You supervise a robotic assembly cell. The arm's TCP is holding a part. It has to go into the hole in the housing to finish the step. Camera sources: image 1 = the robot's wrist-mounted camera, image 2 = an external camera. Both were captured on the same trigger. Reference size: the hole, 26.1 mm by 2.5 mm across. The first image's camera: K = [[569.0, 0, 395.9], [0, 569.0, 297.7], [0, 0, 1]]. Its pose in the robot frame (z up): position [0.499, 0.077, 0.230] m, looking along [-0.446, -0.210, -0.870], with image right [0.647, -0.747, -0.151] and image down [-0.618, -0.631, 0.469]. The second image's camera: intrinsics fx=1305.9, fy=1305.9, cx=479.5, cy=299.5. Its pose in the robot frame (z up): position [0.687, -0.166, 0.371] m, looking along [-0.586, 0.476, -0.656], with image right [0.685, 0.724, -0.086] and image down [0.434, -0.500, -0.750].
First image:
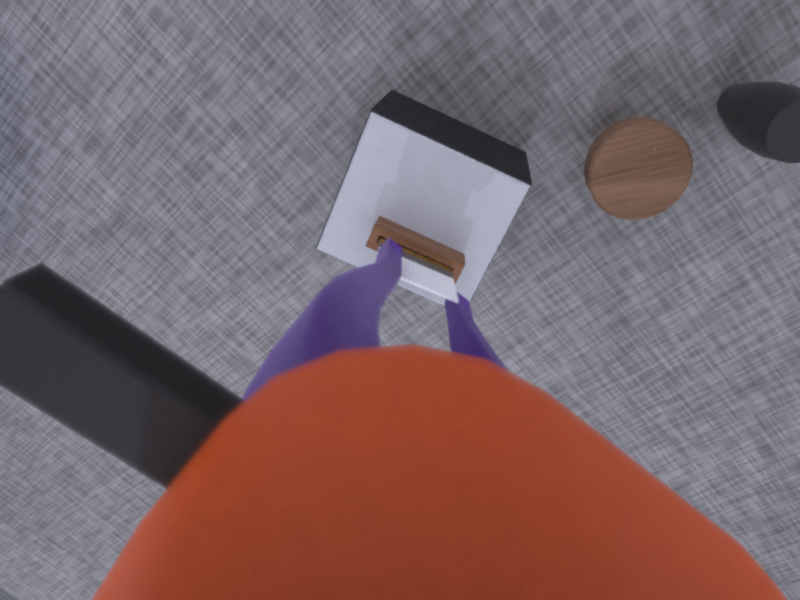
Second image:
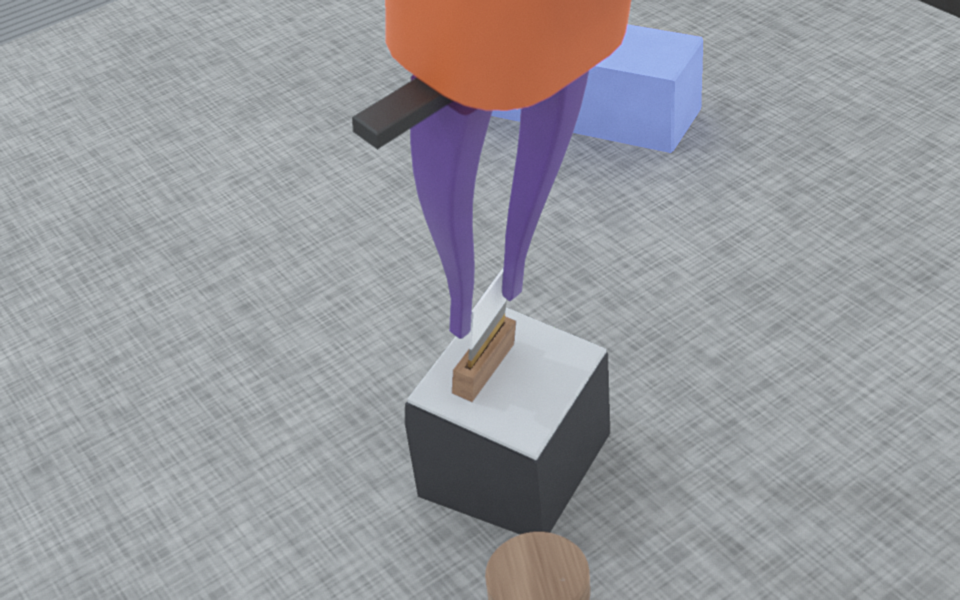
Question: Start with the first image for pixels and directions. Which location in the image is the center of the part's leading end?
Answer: (415, 255)
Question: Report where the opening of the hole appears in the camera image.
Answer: (415, 255)
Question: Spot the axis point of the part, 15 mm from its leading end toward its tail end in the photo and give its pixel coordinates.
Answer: (416, 269)
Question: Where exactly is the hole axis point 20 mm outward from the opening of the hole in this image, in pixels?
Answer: (410, 274)
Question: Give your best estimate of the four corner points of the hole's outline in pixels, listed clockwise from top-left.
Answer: (379, 235), (453, 268), (450, 275), (376, 242)
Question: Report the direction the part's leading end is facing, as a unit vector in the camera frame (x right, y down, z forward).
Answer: [0.02, -0.35, 0.94]
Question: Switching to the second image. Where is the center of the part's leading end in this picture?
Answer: (486, 342)
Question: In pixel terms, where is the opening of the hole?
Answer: (485, 344)
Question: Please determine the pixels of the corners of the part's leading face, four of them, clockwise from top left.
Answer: (501, 318), (504, 319), (471, 368), (467, 366)
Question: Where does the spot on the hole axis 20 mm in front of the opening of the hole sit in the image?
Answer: (488, 303)
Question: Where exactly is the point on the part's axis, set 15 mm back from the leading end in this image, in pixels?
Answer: (488, 314)
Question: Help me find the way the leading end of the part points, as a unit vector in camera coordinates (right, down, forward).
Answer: [-0.04, 0.65, 0.76]
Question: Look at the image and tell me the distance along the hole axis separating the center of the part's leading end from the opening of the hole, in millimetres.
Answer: 0.9
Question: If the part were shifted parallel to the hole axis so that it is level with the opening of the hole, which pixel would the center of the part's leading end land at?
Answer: (486, 344)
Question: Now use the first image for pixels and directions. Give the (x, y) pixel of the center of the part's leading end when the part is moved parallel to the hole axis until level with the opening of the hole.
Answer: (415, 254)
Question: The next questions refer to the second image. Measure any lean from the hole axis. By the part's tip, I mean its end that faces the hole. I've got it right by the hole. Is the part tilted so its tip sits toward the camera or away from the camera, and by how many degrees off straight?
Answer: Tip away from the camera, 4°
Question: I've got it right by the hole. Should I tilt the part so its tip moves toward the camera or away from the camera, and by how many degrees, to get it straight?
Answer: Tip toward the camera, 4°
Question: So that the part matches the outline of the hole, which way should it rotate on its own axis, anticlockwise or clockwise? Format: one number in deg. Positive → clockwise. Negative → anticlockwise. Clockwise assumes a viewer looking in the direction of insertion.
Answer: 0
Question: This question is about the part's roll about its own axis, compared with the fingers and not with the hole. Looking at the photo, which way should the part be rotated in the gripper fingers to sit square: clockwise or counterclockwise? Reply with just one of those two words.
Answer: clockwise
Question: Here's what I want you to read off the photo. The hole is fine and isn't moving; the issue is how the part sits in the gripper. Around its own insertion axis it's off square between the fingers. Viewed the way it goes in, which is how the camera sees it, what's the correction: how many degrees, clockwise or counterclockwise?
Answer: 15 degrees clockwise
